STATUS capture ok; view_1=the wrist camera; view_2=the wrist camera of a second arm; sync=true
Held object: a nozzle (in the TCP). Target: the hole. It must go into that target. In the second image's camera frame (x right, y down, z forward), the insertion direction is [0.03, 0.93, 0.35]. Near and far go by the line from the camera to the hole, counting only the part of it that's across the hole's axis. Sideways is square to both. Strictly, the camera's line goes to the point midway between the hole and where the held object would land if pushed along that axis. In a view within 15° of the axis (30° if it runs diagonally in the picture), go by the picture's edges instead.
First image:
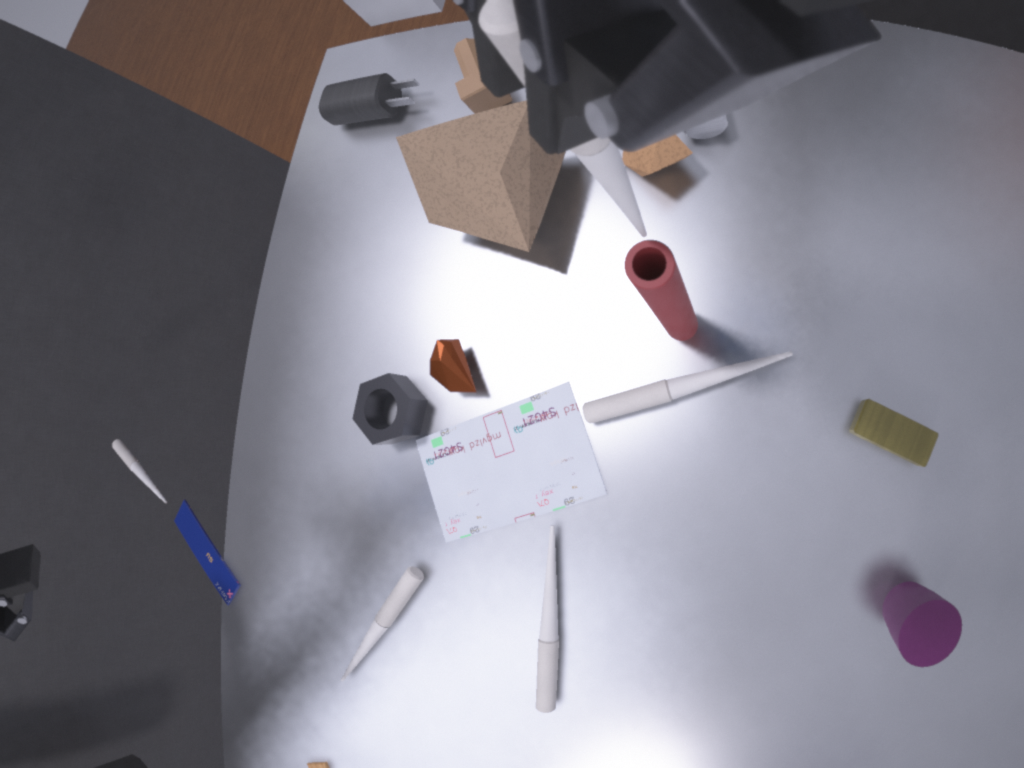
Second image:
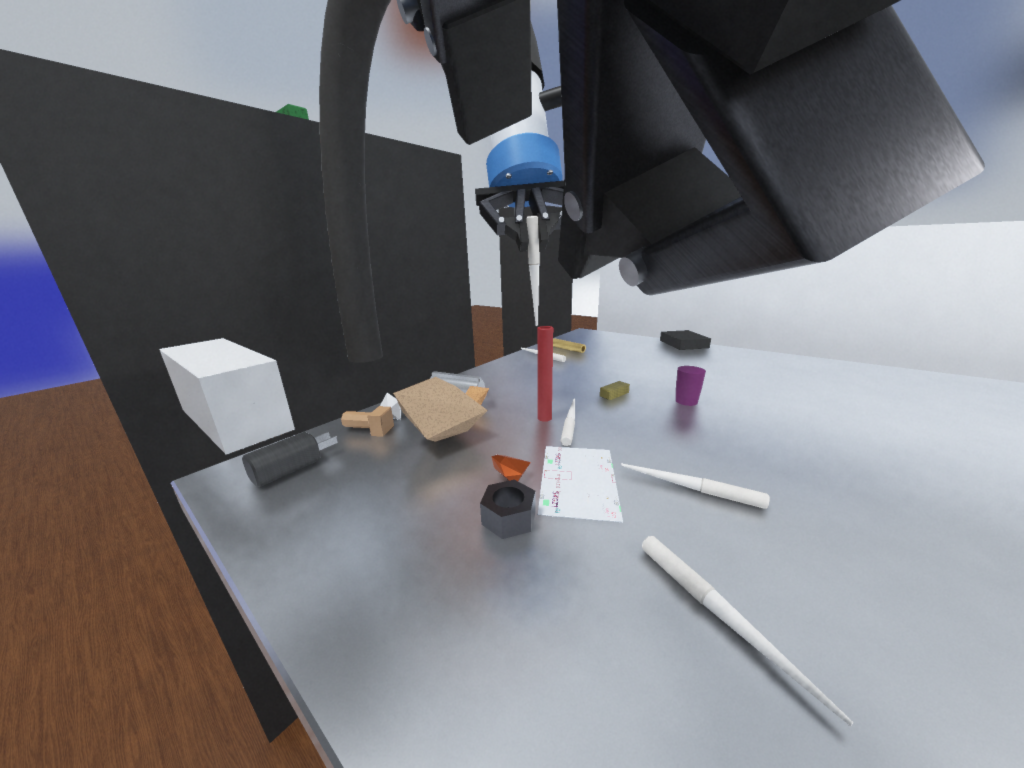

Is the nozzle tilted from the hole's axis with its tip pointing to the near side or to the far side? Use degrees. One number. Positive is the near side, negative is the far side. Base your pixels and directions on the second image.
0

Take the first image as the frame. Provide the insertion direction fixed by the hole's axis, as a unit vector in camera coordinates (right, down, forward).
[0.38, 0.08, 0.92]

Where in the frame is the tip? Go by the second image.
(536, 325)

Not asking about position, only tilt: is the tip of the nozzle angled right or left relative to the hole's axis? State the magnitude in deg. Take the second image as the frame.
right, 2°

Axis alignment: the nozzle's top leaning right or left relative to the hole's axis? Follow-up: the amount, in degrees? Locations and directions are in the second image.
left, 2°

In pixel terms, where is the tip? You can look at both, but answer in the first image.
(644, 234)

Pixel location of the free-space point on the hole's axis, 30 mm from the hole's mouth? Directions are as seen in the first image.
(628, 227)

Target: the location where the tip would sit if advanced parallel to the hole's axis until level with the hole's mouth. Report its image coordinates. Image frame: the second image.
(536, 327)

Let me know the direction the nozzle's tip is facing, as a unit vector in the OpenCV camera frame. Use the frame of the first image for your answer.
[0.40, 0.11, 0.91]

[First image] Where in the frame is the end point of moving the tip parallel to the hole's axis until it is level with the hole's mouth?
(644, 235)

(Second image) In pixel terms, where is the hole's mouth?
(545, 327)

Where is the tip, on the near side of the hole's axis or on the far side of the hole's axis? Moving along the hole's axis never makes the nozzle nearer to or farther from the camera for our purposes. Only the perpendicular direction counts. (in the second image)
far side

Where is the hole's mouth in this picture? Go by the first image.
(649, 263)

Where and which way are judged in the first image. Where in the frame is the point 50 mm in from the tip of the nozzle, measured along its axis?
(596, 147)

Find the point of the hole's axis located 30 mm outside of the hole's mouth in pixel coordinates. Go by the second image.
(545, 294)

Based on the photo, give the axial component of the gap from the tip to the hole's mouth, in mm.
1.2 mm
